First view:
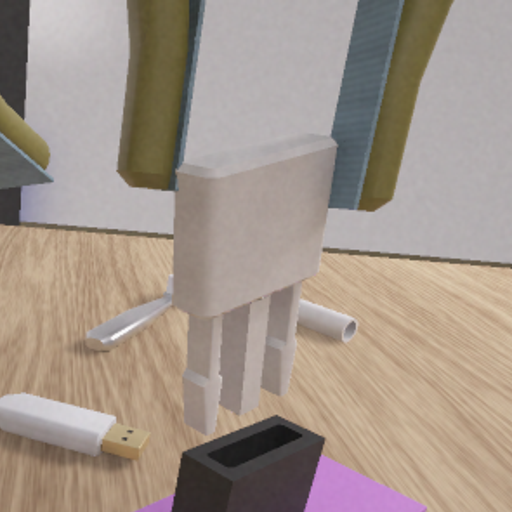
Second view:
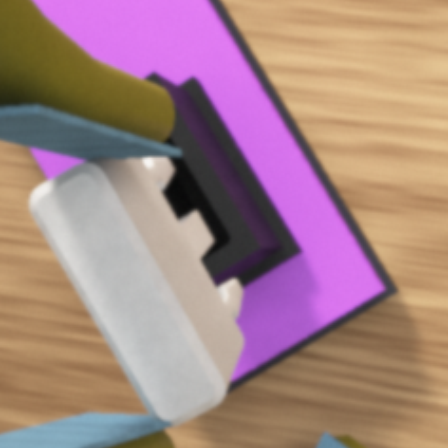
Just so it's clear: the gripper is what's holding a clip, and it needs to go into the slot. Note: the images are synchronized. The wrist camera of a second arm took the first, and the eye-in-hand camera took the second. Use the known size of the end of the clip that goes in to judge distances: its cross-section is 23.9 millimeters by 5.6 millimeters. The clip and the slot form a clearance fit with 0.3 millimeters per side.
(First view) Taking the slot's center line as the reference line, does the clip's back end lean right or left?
Left
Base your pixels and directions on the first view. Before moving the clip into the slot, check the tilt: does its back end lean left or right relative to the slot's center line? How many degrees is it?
Left, 5.8 deg
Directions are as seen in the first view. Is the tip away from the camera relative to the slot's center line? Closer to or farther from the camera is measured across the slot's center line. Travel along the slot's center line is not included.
No
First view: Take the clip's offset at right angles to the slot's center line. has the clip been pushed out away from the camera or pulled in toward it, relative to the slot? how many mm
pulled in toward the camera, 7.9 mm
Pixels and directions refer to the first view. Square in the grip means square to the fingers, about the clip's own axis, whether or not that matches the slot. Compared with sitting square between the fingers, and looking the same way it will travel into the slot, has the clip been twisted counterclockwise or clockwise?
counterclockwise
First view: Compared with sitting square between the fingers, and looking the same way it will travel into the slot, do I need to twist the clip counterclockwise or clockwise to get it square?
clockwise
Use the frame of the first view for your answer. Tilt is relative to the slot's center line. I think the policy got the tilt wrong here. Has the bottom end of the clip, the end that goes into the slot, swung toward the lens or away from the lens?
away
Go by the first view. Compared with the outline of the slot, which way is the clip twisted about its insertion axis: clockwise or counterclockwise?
It's twisted clockwise.
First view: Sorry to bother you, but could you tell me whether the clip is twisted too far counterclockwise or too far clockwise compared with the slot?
Clockwise
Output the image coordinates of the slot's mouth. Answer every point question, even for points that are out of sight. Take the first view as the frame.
(256, 444)
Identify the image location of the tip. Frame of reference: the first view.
(237, 407)
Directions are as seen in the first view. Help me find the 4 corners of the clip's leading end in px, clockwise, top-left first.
(183, 422), (264, 381), (288, 392), (206, 436)
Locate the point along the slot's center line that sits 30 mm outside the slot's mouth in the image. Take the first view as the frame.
(292, 296)
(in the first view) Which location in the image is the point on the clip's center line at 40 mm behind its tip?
(257, 179)
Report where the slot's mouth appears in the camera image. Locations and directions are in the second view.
(173, 181)
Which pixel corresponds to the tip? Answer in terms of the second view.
(188, 234)
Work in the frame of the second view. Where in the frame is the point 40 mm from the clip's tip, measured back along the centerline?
(134, 291)
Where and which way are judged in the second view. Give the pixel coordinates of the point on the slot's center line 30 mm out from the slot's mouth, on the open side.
(114, 166)
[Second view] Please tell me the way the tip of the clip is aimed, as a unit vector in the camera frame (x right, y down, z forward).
[0.12, -0.21, 0.97]
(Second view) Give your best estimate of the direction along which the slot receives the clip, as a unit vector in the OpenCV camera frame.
[0.20, -0.06, 0.98]
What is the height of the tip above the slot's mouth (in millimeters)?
10.5 mm
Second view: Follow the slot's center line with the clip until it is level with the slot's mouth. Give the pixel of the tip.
(204, 235)
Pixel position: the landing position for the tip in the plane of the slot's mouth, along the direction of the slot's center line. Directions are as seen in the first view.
(226, 457)
